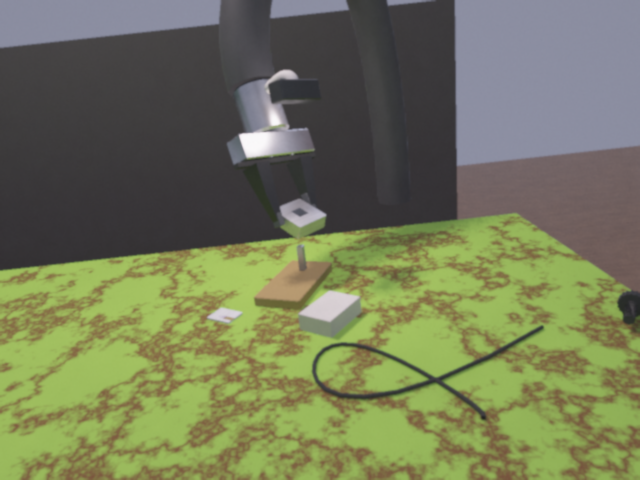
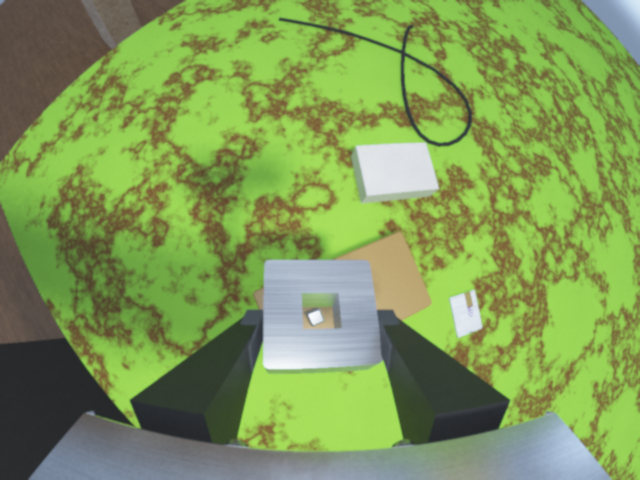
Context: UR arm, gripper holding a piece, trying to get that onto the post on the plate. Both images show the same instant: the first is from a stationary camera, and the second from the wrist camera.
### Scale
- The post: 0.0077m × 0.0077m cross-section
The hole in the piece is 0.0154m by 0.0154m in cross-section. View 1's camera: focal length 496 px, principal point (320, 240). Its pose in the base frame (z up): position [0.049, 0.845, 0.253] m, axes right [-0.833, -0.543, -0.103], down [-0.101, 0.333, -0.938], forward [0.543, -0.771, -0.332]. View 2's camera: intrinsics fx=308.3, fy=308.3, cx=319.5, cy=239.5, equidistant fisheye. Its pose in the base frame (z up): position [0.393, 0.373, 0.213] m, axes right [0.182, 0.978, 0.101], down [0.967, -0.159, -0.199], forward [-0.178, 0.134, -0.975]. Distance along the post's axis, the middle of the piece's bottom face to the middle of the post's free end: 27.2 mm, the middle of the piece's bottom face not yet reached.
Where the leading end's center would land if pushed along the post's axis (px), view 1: (300, 244)
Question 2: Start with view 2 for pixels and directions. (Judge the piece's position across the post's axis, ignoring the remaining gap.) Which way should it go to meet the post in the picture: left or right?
Right
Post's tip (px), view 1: (300, 245)
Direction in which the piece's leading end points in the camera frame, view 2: [-0.11, 0.53, 0.84]
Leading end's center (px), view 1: (298, 224)
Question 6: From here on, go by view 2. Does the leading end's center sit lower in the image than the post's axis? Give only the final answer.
Yes
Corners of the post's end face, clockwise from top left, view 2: (308, 314), (318, 310), (323, 320), (313, 324)
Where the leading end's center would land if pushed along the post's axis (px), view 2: (312, 319)
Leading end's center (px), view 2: (316, 322)
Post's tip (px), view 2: (315, 317)
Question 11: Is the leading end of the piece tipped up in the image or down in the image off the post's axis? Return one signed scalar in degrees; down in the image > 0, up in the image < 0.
21
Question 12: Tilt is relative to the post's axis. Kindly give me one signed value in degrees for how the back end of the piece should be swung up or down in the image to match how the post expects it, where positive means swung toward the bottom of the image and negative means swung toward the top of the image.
+21°
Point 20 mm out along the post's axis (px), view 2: (319, 319)
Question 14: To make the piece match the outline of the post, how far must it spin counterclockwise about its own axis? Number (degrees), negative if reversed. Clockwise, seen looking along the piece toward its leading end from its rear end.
22
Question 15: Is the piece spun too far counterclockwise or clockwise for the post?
Clockwise
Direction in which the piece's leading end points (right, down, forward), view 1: [-0.14, 0.82, 0.56]
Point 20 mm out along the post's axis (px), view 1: (298, 230)
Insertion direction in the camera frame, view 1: [0.10, 0.94, 0.33]
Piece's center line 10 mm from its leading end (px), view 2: (319, 316)
